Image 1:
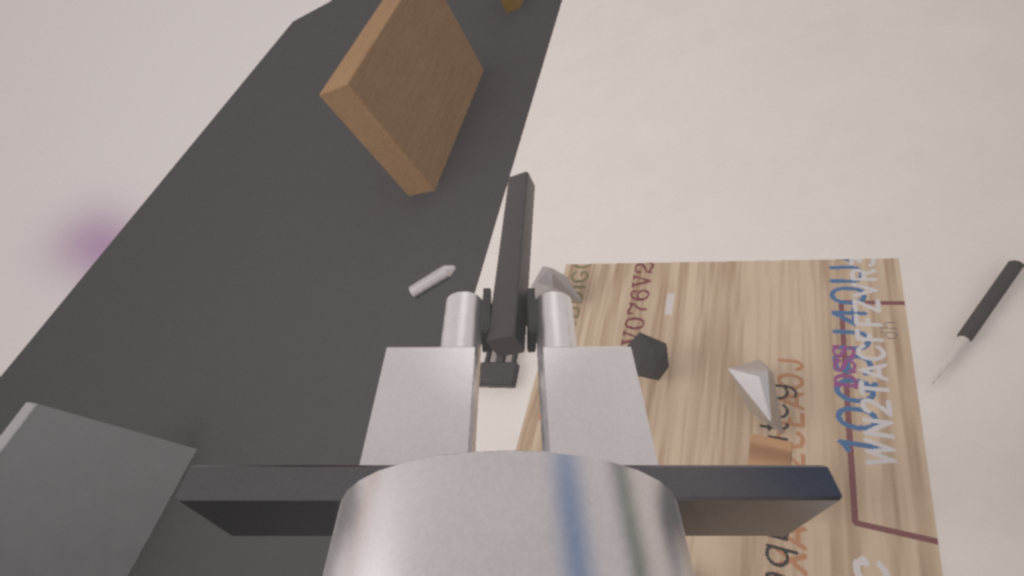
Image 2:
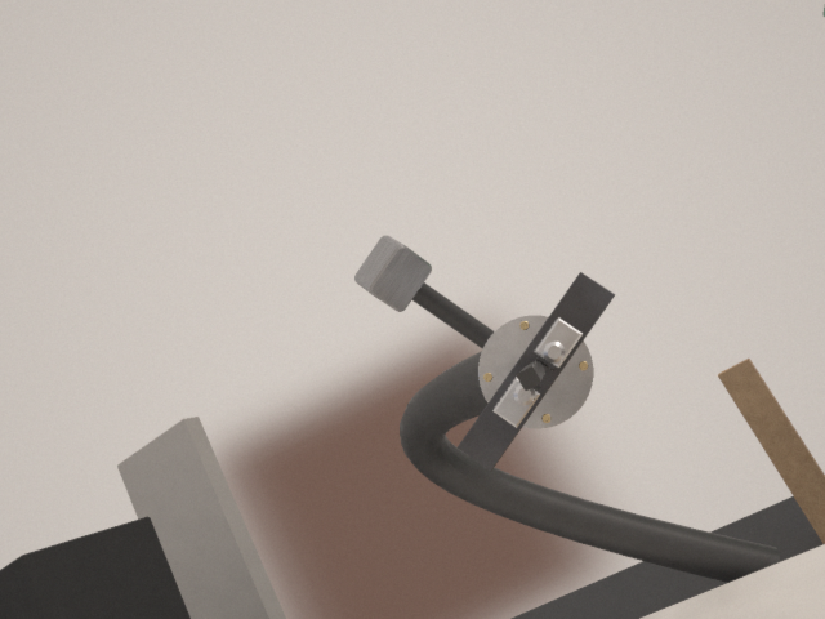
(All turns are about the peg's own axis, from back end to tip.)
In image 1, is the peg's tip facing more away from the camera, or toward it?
Away

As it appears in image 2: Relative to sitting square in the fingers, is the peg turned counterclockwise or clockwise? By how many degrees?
Clockwise, 25 deg
